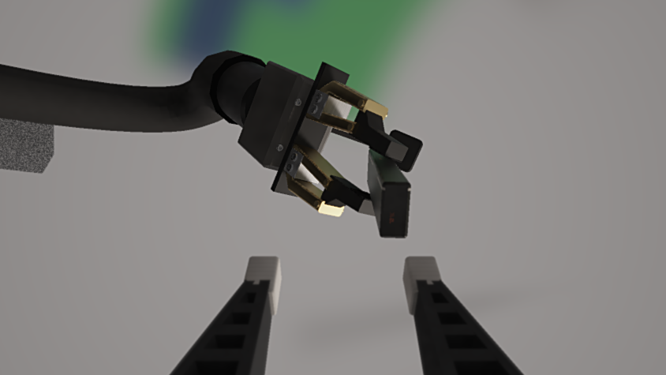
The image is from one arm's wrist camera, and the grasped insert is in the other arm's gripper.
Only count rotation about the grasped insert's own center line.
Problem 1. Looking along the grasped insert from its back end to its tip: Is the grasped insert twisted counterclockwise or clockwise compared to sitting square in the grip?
clockwise
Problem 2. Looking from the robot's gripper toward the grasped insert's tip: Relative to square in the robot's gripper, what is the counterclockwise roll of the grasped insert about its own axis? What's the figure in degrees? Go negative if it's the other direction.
-22
